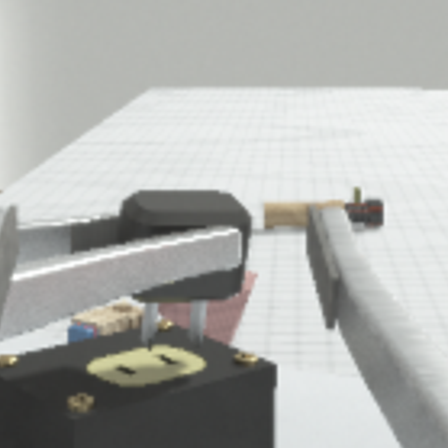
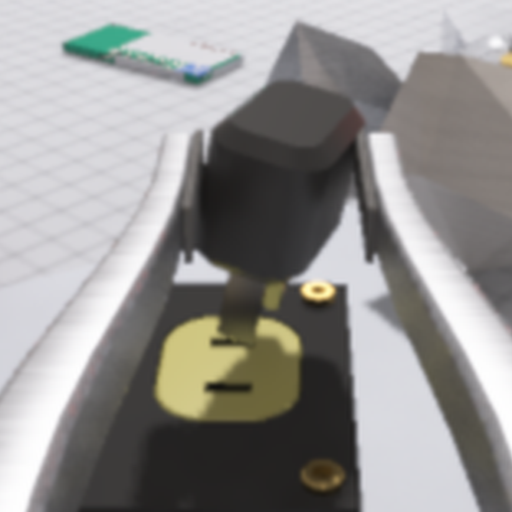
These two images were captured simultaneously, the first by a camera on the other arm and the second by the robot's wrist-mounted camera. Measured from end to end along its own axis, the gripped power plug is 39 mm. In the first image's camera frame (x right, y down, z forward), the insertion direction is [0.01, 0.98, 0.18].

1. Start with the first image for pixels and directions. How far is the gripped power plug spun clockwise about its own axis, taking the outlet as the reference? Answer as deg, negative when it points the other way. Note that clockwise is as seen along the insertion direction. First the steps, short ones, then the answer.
Across its lower end, its midline runs from (143, 346) to (197, 343)
Matched to the outlet, that would run from (147, 350) to (193, 339)
So it's rolled about 18° clockwise
=> 18
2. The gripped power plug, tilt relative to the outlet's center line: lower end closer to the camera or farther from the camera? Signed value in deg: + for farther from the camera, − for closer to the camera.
9
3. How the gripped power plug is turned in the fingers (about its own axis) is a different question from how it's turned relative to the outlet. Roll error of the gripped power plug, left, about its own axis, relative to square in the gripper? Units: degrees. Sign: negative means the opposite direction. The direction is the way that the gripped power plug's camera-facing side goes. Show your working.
Across its lower end, its midline runs from (143, 346) to (197, 343)
Square in the fingers, that would run from (148, 350) to (192, 339)
So it's rolled about 19° left
=> 19
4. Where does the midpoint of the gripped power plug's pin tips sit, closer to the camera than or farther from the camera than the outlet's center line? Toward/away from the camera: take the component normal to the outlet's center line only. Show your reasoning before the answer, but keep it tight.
The first image: lower end at (170, 344), outlet at (146, 364)
The second image: lower end at (248, 320), outlet at (230, 364)
Let g be the gap along the axis, d the offset away from the first image's camera, and s the offset to the right in the first image
s ≈ 6.3 mm
In the first image it looks 4.9 mm out along the axis: 0.94 g + 0.33 d = 4.9
In the second image it looks 3.2 mm across the axis (right is positive): -0.78 d + 0.63 s = 3.2
Solving: g = 4.9 mm, d = 1.0 mm
=> Farther
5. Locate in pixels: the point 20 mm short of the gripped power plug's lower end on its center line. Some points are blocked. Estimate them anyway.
(179, 272)
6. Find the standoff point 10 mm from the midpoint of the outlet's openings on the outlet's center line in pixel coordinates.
(145, 327)
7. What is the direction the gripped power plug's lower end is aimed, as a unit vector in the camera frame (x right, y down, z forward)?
[-0.11, 0.94, 0.33]
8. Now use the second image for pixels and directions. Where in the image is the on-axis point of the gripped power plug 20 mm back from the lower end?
(271, 217)
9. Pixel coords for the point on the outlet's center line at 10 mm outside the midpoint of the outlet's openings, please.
(229, 313)
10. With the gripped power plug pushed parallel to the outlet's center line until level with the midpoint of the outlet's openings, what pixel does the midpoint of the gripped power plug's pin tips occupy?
(248, 344)
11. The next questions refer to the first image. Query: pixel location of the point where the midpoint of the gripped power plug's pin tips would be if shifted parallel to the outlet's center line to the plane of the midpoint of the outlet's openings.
(171, 362)
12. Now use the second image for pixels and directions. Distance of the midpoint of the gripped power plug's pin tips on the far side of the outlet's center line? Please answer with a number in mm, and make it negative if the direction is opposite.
5.6
